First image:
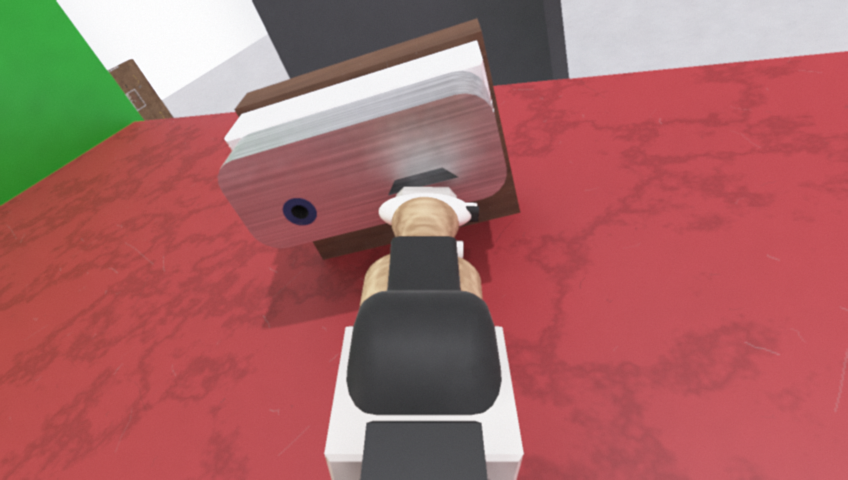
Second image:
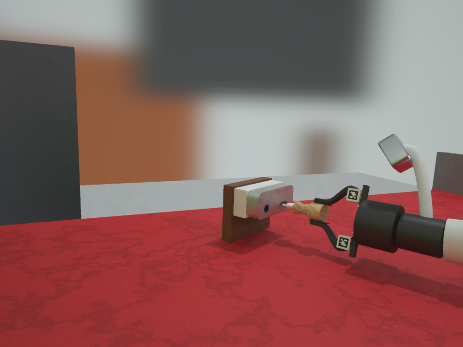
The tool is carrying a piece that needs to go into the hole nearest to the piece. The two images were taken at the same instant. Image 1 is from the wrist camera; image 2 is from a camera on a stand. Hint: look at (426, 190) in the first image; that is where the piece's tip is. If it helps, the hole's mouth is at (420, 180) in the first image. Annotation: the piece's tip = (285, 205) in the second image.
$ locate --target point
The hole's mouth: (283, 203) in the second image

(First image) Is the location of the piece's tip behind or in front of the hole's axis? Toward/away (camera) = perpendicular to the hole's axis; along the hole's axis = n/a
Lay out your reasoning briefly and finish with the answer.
The first image: leading end at (426, 190), hole at (420, 180)
The second image: leading end at (285, 205), hole at (283, 203)
Let g be the gap along the axis, d the offset away from the first image's camera, and s the offset to the right in the first image
s ≈ 2.0 mm
In the first image it looks 3.4 mm out along the axis: 0.53 g + 0.85 d - 0.01 s = 3.4
In the second image it looks 3.5 mm out along the axis: 0.87 g - 0.01 d + 0.49 s = 3.5
Solving: g = 2.9 mm, d = 2.2 mm
=> Behind

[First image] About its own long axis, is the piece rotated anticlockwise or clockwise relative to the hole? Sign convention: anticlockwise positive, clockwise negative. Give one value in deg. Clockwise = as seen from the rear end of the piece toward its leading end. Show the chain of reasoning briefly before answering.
Across its leading end, its midline runs from (399, 190) to (453, 190)
Matched to the hole, that would run from (400, 196) to (453, 184)
So it's rolled about 17° clockwise
=> -17

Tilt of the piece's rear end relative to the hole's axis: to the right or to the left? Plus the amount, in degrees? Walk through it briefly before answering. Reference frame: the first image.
Leading end at (426, 190)
20 mm back along its center line: (425, 226)
If it were straight, that would be at (426, 226)
The difference has a component of 1.7 px to the left
At about 3.3 px/mm, that's 1.7 / 3.3 = 0.5 mm
Its rear end leans asin(0.5 / 20) = 1° that way, so its leading end points to the right
=> Left, 1 deg
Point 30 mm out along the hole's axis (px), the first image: (420, 235)
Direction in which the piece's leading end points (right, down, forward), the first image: [0.03, -0.63, 0.78]
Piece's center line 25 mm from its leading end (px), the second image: (299, 208)
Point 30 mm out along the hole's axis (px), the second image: (300, 206)
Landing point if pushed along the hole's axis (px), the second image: (283, 204)
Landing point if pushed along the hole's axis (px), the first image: (426, 185)
